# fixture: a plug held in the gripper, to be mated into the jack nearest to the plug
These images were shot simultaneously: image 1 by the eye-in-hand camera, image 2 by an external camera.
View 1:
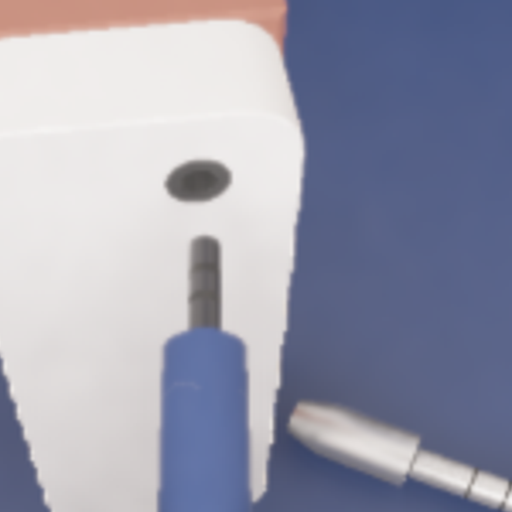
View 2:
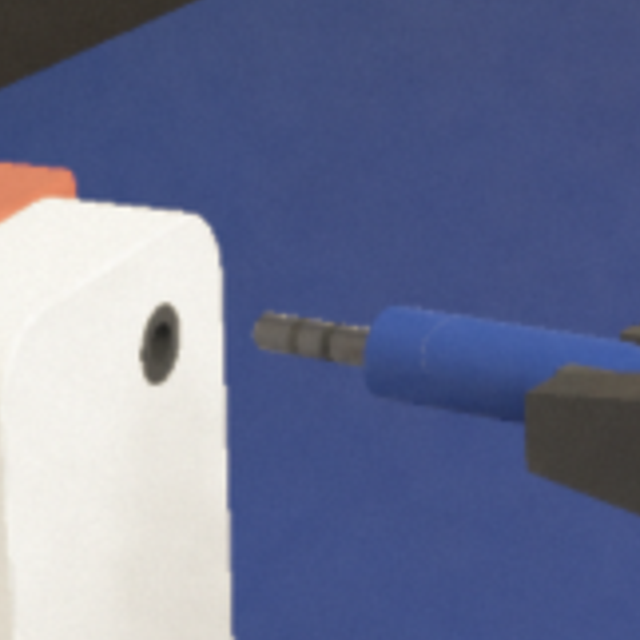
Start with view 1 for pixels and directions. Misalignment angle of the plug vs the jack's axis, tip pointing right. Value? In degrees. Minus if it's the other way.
7

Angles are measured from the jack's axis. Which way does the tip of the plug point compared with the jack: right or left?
Right

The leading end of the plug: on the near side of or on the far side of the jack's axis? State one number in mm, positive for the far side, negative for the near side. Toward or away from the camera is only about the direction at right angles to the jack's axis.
-3.1

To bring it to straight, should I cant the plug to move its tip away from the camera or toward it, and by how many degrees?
Tip toward the camera, 2°
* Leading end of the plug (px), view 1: x=204, y=241
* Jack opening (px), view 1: x=198, y=181
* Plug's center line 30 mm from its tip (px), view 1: x=204, y=497
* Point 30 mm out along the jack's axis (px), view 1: x=237, y=408
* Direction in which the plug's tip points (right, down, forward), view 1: [0.00, -0.65, 0.76]
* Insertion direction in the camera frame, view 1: [-0.13, -0.66, 0.74]
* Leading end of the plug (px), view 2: x=260, y=330
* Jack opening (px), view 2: x=160, y=344
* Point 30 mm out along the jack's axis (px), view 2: x=454, y=384
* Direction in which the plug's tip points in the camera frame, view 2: [-0.71, -0.23, 0.67]
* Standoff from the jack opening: 11.0 mm
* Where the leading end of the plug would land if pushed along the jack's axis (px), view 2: x=155, y=316
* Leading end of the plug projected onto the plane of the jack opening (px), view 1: x=192, y=164
